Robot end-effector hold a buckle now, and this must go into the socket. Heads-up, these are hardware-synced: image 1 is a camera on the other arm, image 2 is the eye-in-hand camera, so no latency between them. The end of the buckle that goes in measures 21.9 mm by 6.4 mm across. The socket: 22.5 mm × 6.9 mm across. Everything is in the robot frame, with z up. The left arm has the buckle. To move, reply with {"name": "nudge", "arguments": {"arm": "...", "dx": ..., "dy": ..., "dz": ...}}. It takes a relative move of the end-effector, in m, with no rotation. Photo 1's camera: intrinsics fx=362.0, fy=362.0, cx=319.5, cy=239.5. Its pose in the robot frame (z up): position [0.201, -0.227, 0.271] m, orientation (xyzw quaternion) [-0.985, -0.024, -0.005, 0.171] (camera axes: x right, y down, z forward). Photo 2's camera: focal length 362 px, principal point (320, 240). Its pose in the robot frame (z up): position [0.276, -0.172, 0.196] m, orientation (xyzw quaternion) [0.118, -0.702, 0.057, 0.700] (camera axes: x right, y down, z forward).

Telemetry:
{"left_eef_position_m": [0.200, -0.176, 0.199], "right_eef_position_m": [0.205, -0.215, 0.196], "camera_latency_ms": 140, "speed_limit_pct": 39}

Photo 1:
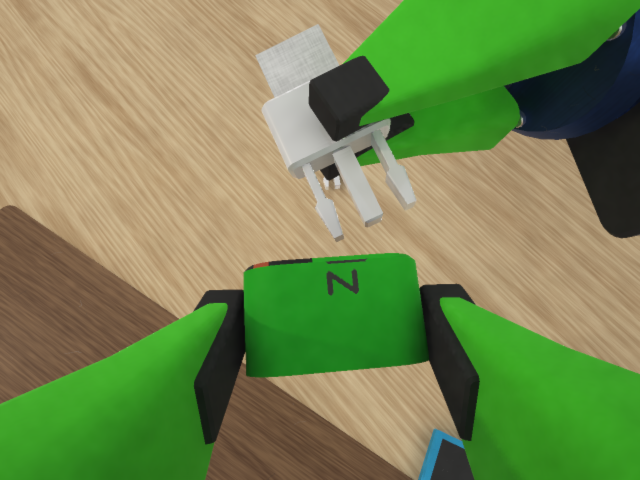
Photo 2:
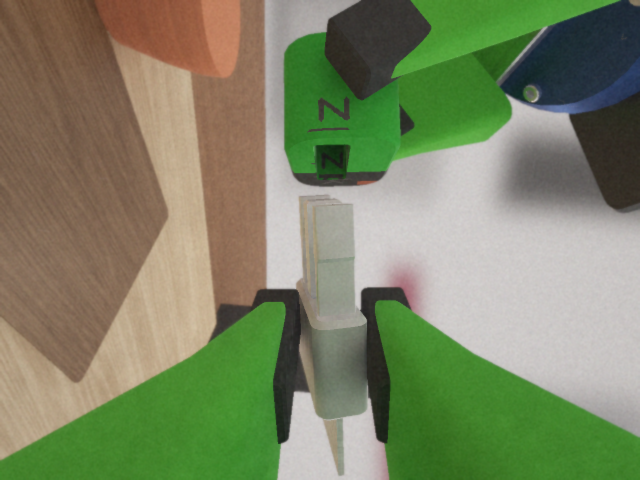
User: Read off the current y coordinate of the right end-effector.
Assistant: -0.215
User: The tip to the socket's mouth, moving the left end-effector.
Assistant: {"name": "nudge", "arguments": {"arm": "left", "dx": -0.009, "dy": -0.011, "dz": 0.001}}
